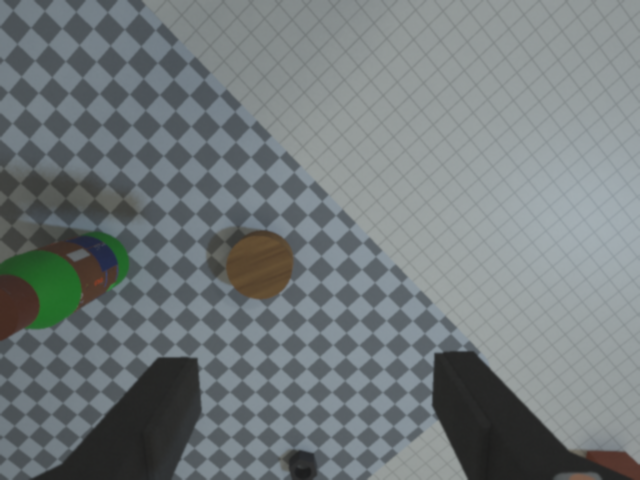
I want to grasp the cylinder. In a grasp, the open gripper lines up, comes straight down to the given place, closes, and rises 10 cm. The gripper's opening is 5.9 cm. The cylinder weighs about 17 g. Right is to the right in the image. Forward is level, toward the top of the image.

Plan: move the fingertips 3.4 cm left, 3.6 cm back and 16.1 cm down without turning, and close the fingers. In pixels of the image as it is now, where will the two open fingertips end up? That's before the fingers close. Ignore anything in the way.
[220, 299] and [308, 297]

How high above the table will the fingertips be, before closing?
1.0 cm

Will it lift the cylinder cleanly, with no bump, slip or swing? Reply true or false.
false

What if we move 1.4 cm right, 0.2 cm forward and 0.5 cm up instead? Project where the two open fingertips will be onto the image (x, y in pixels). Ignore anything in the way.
[251, 386] and [494, 381]

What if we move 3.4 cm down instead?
[228, 327] and [402, 324]
